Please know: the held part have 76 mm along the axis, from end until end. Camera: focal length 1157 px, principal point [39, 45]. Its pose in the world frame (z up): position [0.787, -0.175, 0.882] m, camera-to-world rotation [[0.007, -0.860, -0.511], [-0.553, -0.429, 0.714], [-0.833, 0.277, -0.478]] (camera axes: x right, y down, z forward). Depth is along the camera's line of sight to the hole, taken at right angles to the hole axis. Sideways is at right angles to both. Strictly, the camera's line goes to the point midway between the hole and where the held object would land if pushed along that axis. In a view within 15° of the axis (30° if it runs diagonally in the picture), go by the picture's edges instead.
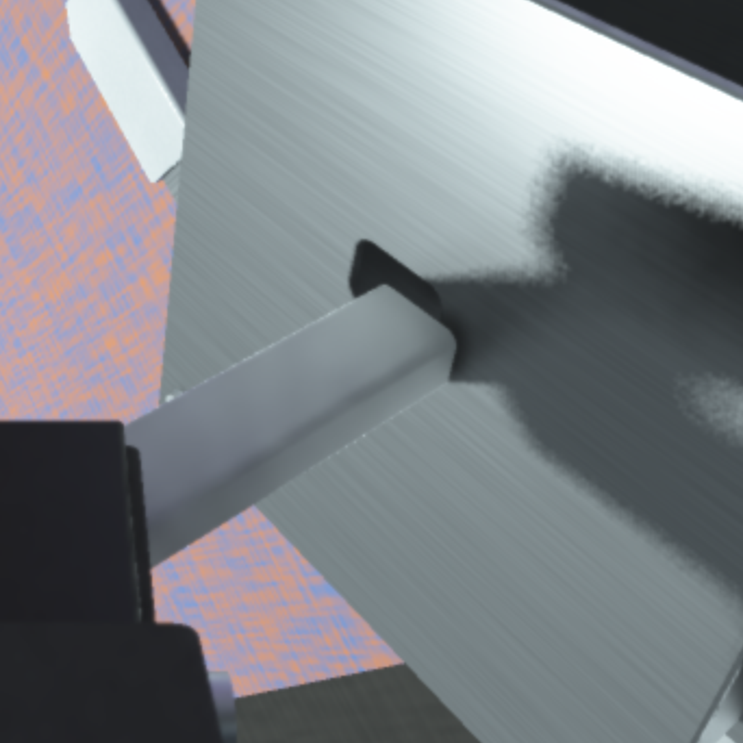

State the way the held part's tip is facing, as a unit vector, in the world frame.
[0.00, 0.00, -1.00]
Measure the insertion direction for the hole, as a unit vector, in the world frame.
[0.00, 0.00, -1.00]
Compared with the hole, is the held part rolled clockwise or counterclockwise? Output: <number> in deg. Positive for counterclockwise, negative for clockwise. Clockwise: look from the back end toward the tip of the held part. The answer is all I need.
1
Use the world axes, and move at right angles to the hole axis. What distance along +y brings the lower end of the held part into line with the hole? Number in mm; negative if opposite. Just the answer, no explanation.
4.1
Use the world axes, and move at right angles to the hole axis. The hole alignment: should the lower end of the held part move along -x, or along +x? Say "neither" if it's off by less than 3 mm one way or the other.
neither
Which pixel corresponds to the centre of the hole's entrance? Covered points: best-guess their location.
[392, 295]
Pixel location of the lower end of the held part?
[412, 334]
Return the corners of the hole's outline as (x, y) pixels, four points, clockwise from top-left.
[358, 232], [444, 296], [428, 360], [345, 294]
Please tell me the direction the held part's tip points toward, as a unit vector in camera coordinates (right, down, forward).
[0.83, -0.28, 0.48]
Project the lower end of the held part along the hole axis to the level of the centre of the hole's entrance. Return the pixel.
[418, 330]
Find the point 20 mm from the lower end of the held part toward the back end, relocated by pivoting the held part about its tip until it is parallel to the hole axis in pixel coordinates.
[277, 413]
